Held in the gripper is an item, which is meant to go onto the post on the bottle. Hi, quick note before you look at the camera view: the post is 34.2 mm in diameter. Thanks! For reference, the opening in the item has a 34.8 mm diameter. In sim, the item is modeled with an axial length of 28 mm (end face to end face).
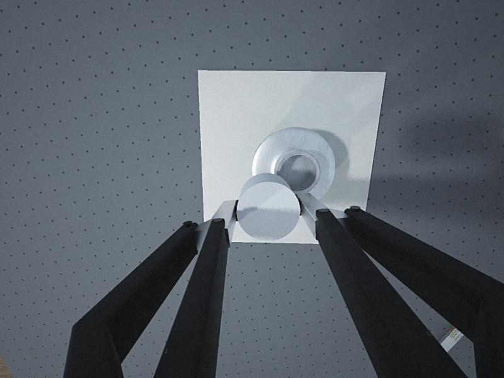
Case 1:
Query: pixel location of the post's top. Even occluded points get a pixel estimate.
(298, 173)

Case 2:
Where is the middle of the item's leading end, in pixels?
(265, 198)

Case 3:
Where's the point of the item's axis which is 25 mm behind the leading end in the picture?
(268, 211)

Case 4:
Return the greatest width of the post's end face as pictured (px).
44 px

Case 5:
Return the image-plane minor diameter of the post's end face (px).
41 px

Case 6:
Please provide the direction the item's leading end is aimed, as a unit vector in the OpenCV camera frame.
[0.01, -0.27, 0.96]

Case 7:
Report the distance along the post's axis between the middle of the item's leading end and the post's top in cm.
Hard to tell from nearly end-on: probably 0 to 1.7 cm. A look from the side would settle it.

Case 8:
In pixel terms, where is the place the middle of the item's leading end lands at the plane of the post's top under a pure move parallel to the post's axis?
(265, 195)

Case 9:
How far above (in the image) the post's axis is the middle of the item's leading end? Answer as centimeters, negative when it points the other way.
-1.7

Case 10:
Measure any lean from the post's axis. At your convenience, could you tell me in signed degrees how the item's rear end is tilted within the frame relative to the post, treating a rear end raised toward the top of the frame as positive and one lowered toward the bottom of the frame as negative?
-3.0°

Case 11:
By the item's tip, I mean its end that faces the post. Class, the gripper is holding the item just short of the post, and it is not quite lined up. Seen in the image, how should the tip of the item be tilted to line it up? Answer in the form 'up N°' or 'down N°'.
down 3.0°
